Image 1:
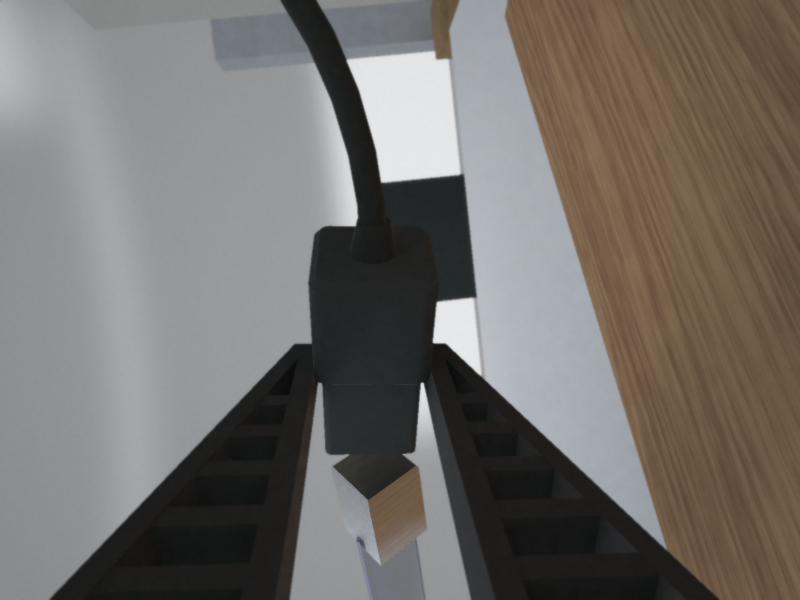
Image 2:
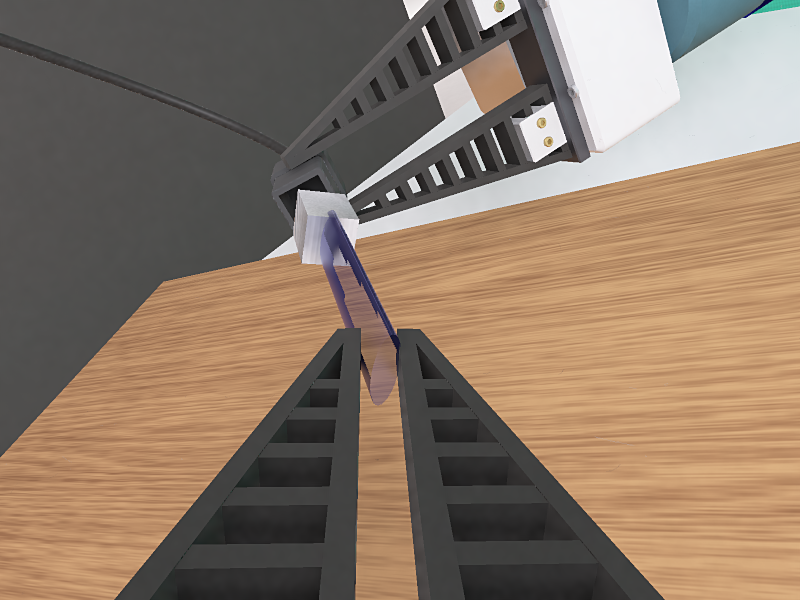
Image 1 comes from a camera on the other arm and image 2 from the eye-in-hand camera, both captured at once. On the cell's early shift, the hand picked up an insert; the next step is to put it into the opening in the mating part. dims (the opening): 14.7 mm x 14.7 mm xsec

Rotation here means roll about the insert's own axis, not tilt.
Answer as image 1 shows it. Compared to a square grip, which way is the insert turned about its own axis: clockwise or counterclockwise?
Counterclockwise
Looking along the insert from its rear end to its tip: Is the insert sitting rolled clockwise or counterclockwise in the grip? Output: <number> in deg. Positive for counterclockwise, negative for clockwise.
-9
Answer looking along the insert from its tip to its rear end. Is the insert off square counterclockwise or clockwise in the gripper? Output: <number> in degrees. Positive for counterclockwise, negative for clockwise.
+9
